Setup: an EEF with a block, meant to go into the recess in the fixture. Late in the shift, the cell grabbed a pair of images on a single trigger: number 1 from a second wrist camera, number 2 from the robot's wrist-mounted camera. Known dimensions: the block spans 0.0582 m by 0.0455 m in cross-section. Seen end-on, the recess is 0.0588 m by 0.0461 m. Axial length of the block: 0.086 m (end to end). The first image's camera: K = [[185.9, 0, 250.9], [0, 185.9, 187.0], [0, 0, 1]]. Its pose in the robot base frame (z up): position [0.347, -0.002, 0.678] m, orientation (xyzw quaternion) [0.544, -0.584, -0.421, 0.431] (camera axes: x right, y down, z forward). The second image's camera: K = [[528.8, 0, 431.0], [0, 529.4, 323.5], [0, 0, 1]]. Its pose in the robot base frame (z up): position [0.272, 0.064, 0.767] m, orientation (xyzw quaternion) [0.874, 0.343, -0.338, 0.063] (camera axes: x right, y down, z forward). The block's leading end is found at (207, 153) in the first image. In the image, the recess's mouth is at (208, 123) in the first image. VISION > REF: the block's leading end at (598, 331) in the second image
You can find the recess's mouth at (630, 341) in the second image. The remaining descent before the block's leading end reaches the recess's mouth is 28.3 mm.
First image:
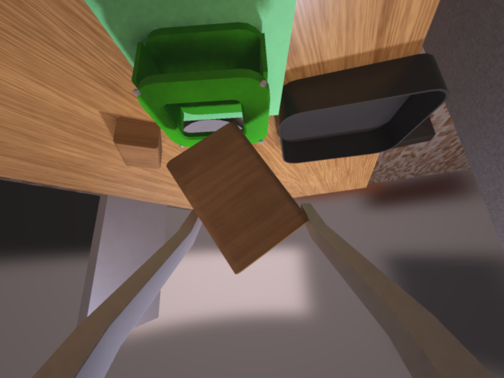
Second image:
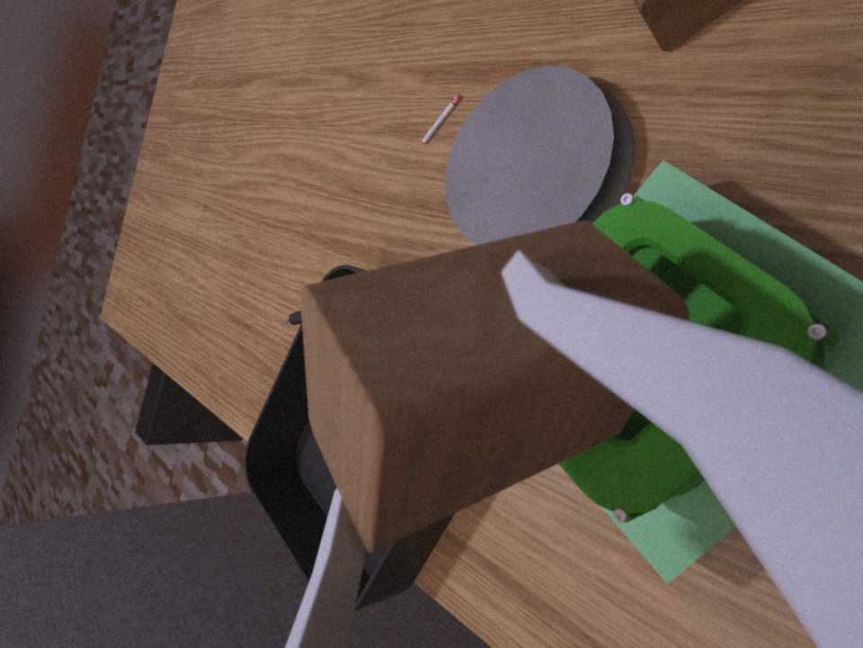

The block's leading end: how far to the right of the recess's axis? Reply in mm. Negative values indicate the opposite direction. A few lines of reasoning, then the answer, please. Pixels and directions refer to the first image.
Leading end at (207, 153), recess at (208, 123)
Gap along the axis ≈ 28.3 mm
Pushed straight in, it lands at (208, 123)
Its miss has a component of 0.2 px to the left
Scale that way ≈ 1.21 px/mm
Offset = 0.2 / 1.21 = 0.2 mm
=> -0.2
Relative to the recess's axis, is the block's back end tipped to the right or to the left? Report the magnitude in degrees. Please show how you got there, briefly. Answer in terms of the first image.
Leading end at (207, 153)
50 mm back along its center line: (242, 203)
If it were straight, that would be at (206, 215)
The difference has a component of 36.1 px to the right
At about 1.35 px/mm, that's 36.1 / 1.35 = 26.7 mm
Its back end leans asin(26.7 / 50) = 32° that way, so its leading end points to the left
=> 32° right
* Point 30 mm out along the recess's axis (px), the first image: (207, 155)
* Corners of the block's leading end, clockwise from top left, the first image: (164, 164), (233, 119), (238, 145), (187, 179)
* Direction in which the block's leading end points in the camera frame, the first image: [-0.58, -0.80, 0.17]
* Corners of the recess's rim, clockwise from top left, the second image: (638, 236), (751, 319), (621, 449), (535, 358)
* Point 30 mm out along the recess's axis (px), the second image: (596, 332)
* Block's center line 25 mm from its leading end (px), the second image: (534, 354)
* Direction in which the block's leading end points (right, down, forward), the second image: [0.87, -0.26, 0.42]
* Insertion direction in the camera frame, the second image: [0.63, 0.12, 0.76]
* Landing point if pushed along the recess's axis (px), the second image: (630, 340)
